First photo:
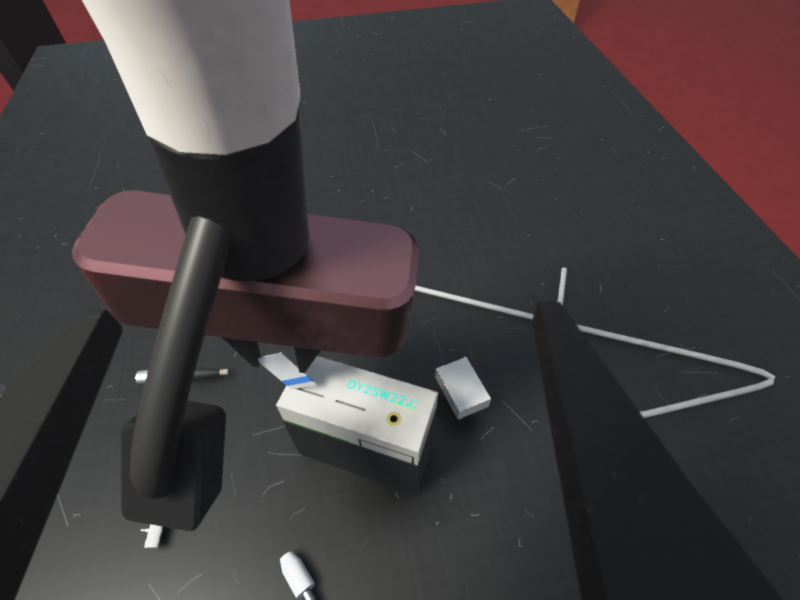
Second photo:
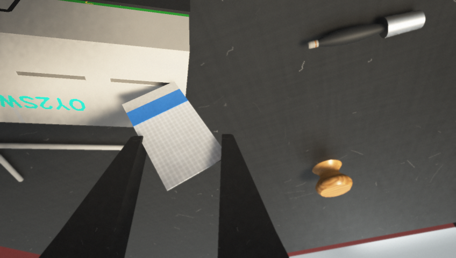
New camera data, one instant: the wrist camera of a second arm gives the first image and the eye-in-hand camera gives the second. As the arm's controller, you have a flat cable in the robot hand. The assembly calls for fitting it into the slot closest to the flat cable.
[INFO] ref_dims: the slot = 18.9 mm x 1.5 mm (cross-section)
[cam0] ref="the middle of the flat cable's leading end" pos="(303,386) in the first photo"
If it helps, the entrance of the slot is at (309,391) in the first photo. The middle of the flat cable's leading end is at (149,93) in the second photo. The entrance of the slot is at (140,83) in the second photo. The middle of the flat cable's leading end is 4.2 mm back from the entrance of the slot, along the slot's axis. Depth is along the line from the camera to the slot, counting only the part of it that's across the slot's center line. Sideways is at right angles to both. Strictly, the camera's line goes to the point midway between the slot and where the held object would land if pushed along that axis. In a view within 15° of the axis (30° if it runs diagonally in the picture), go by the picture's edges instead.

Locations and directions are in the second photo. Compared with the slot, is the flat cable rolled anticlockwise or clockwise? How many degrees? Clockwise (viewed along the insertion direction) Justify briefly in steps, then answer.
Across its tip, its midline runs from (122,105) to (174,82)
Matched to the slot, that would run from (120,100) to (174,86)
So it's rolled about 14° anticlockwise
Answer: 14 deg anticlockwise
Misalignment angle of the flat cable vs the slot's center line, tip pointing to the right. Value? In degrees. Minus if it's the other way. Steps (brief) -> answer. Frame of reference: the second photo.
Tip at (149,93)
30 mm back along its center line: (192,162)
If it were straight, that would be at (139,175)
The difference has a component of 50.3 px to the right
At about 3.86 px/mm, that's 50.3 / 3.86 = 13.0 mm
Its tail end leans asin(13.0 / 30) = 26° that way, so its tip points to the left
Answer: -26
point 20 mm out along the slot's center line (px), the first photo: (303,375)
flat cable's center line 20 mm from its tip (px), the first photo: (283,368)
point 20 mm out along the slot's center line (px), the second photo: (133,130)
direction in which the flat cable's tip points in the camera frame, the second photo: [-0.53, -0.69, 0.48]
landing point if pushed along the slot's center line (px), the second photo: (150,84)
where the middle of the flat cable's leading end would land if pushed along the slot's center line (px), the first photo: (305,389)
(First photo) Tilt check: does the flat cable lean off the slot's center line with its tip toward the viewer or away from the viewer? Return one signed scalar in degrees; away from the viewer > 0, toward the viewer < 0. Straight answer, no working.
-17
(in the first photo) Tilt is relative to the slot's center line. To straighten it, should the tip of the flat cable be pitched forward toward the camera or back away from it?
The tip should be pitched back away from the camera.
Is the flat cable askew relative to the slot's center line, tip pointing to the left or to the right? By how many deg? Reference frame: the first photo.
21 deg right
